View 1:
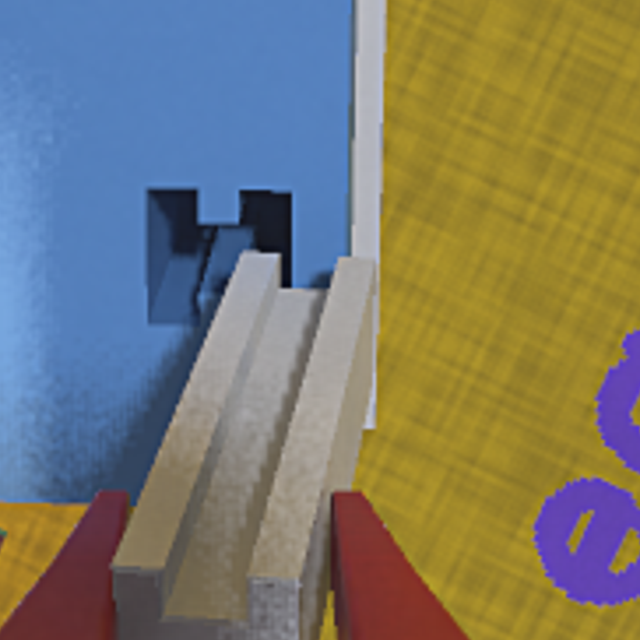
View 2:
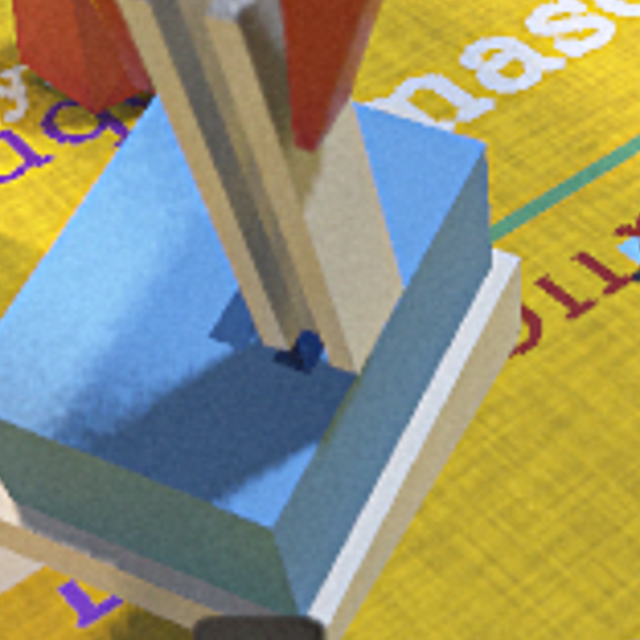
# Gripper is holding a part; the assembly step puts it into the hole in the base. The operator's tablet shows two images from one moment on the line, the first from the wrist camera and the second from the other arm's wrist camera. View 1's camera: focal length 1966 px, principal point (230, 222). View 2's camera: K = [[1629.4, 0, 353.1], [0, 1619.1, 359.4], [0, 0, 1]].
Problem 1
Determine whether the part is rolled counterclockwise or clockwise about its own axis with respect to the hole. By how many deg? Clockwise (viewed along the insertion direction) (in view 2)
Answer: 0°
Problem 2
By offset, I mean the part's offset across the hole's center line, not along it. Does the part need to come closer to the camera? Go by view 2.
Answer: No.
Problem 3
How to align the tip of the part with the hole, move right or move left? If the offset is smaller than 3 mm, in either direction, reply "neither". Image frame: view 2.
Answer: Left
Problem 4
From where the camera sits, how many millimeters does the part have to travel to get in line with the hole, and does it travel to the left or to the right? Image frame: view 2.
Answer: 5.4 mm, to the left
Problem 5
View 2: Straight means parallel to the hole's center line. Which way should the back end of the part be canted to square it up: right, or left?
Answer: It should be canted right.
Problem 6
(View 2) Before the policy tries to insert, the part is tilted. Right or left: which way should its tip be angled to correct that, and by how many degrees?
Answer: Left, 4 degrees
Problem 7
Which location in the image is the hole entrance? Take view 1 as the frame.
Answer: (218, 259)
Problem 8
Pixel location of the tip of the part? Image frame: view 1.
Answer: (308, 315)
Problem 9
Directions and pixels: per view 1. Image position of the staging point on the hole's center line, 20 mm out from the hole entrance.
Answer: (196, 338)
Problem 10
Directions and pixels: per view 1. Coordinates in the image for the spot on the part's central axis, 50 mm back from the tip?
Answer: (219, 609)
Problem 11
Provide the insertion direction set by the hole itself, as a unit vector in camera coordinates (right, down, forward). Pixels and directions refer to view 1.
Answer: [0.09, -0.31, 0.95]
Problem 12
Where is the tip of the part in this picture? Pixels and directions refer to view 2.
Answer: (334, 317)
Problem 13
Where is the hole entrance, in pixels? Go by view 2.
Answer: (284, 311)
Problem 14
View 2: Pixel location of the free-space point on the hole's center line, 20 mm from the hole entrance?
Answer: (259, 208)
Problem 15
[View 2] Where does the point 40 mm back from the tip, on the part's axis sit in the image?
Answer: (252, 80)
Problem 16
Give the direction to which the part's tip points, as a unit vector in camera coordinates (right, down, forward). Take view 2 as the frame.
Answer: [0.18, 0.52, 0.84]
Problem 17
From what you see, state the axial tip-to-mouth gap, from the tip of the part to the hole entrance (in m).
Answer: 0.0073 m
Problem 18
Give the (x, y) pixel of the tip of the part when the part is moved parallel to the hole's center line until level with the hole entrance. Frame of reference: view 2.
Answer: (341, 352)
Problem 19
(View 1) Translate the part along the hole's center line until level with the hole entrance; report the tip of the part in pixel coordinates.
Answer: (312, 287)
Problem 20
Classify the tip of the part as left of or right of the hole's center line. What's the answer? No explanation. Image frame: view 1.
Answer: Right
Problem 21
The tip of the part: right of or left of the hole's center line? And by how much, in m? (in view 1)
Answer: Right, 0.0090 m
